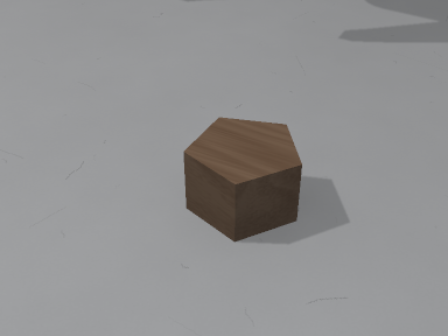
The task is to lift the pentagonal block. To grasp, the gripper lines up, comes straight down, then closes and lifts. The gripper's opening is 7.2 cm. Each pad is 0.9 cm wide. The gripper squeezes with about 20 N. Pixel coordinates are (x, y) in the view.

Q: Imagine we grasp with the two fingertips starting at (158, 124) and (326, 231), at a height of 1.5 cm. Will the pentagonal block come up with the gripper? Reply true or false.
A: true
